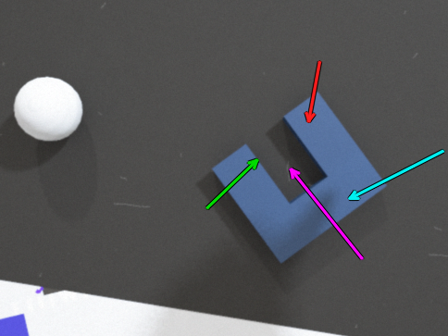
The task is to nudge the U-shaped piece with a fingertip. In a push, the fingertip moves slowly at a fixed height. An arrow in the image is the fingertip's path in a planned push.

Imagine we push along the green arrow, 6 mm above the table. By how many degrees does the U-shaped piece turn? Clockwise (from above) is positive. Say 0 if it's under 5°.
24
